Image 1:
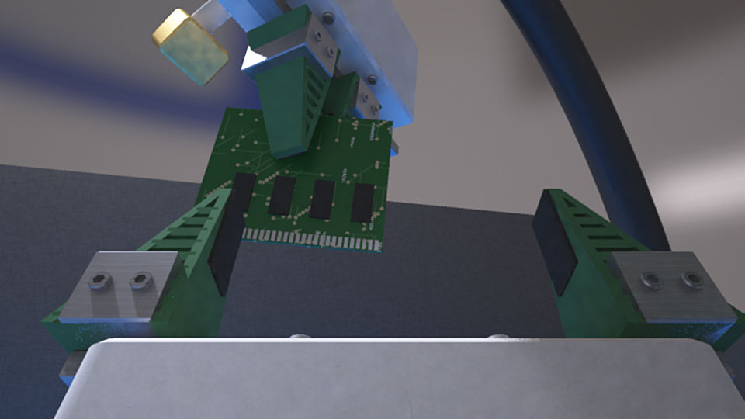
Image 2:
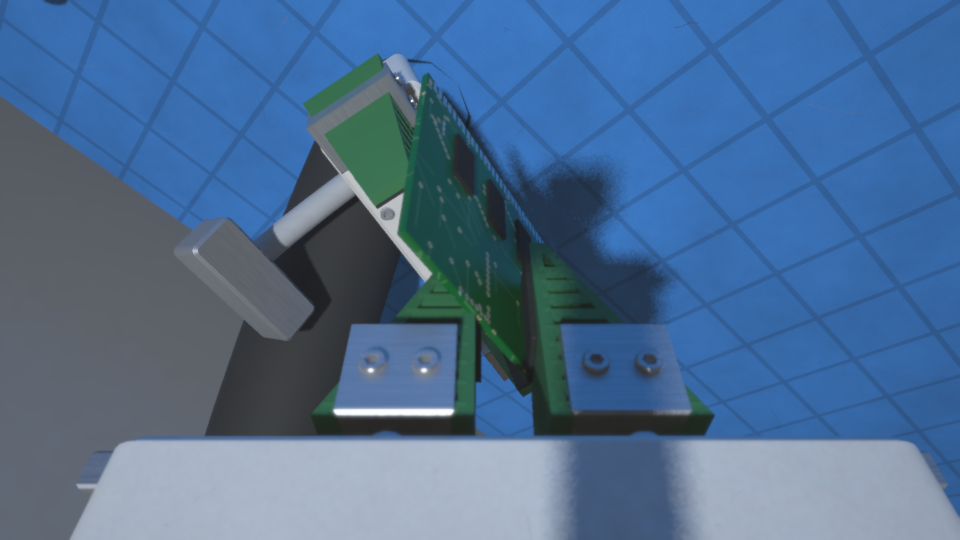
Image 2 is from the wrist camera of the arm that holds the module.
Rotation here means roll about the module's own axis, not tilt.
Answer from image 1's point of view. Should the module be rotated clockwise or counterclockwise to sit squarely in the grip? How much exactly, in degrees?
Counterclockwise, 30.5 degrees
